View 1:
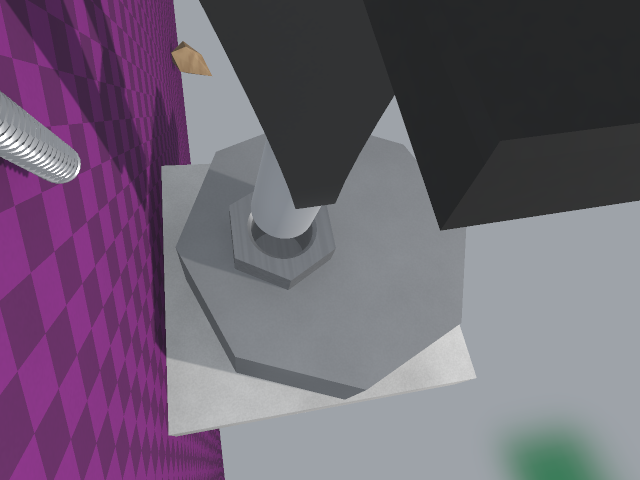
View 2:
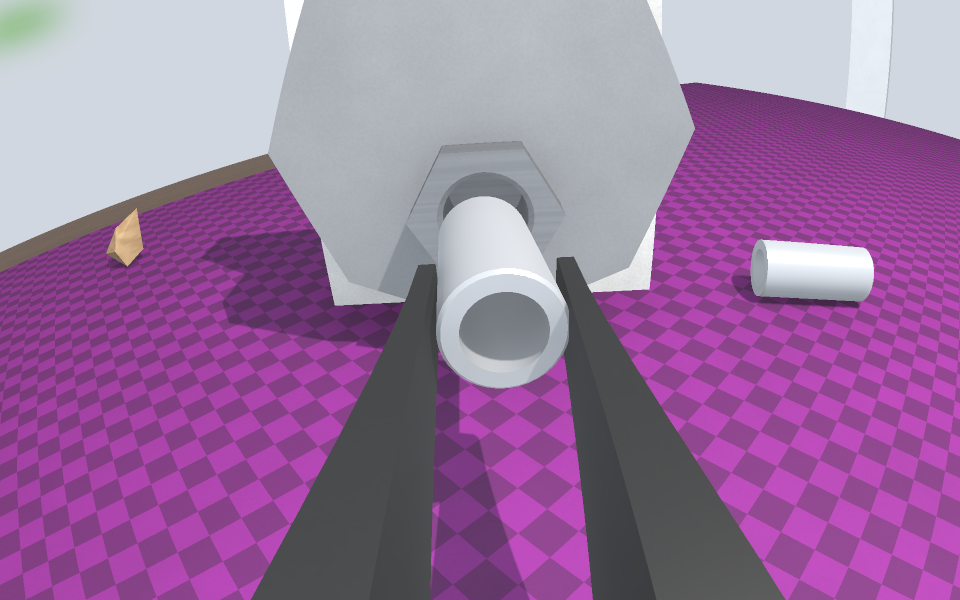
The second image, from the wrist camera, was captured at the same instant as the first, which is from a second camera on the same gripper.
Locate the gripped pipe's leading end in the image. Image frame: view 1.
x=282, y=209
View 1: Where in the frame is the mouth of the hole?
x=282, y=226
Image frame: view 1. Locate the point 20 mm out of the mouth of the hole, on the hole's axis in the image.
x=287, y=199
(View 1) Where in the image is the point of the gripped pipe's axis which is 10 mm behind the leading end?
x=288, y=196
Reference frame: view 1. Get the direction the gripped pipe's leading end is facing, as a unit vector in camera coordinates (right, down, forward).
[-0.26, 0.38, 0.89]
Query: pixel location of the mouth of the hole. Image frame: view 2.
x=485, y=219
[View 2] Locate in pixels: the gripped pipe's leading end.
x=483, y=240
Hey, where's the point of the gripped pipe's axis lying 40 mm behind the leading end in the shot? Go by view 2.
x=499, y=308
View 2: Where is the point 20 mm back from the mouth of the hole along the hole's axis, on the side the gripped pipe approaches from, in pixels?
x=486, y=248
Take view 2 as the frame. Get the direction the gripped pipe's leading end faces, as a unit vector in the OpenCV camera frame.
[-0.06, -0.42, 0.91]
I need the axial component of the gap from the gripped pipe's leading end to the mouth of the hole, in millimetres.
12.6 mm
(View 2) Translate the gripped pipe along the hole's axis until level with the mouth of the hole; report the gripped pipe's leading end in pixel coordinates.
x=483, y=222
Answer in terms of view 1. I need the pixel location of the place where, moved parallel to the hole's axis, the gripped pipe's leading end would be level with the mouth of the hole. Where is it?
x=279, y=225
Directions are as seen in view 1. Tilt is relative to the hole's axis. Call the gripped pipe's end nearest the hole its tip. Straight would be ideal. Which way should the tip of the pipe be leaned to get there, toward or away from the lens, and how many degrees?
Toward the lens, 3°
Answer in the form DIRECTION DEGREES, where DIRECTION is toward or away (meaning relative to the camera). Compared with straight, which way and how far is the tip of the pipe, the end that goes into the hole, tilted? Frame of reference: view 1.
away 3
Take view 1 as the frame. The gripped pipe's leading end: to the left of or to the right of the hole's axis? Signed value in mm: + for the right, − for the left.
-1.1
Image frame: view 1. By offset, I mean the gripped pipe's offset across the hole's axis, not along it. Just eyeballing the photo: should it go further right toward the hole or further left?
It should go further right.
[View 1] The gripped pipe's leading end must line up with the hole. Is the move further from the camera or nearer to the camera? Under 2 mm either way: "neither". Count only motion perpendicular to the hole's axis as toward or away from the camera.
neither
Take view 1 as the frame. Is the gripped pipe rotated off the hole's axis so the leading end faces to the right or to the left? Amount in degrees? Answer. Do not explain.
Left, 5°
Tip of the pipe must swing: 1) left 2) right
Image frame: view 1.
2
